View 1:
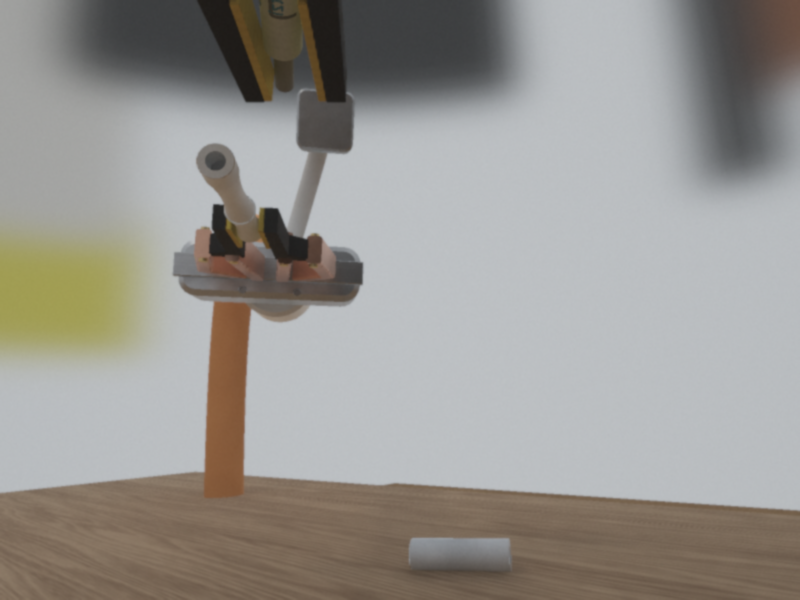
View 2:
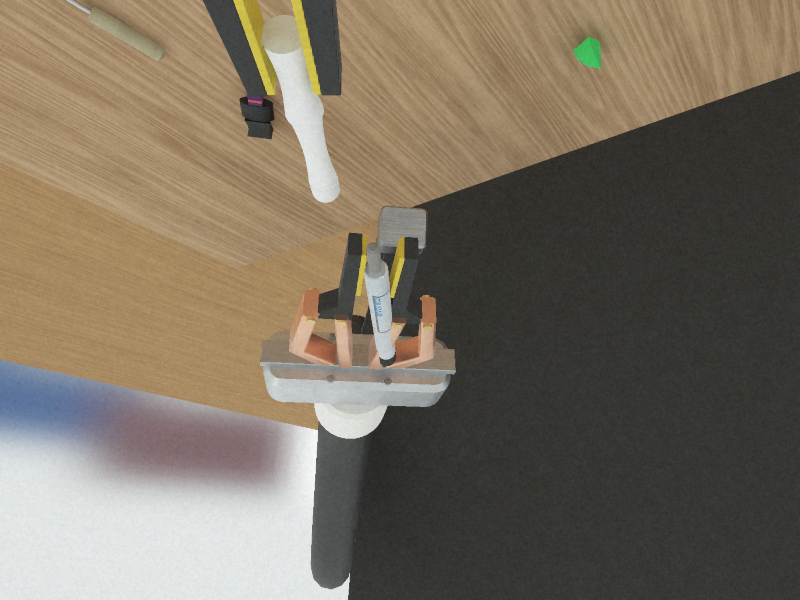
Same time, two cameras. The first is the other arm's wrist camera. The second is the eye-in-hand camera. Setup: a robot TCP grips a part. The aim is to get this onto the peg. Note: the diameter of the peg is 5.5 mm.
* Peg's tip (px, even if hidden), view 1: (284, 86)
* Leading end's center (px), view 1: (215, 160)
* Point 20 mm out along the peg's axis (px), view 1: (286, 125)
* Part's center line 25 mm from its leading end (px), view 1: (228, 187)
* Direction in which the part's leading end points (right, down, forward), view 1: [0.14, -0.11, -0.98]
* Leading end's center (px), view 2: (326, 190)
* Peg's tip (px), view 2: (372, 247)
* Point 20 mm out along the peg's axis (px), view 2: (369, 217)
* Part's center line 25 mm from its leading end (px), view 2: (317, 157)
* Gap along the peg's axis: 6 mm
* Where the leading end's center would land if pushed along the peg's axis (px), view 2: (328, 200)
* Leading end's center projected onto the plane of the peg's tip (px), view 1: (212, 148)
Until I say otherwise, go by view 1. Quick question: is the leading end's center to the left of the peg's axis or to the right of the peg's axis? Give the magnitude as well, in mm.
23 mm left
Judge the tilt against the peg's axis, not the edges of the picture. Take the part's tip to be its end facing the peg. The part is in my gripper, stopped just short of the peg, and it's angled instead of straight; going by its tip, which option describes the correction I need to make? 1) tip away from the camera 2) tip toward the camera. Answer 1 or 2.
1
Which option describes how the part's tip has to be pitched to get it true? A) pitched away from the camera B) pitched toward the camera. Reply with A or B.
A
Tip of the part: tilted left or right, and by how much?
Left by 3°
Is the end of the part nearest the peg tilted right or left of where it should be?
left
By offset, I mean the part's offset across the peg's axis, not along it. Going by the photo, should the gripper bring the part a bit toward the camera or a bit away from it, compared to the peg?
A bit away from the camera, 19 mm.
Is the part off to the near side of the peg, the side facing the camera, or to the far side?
near
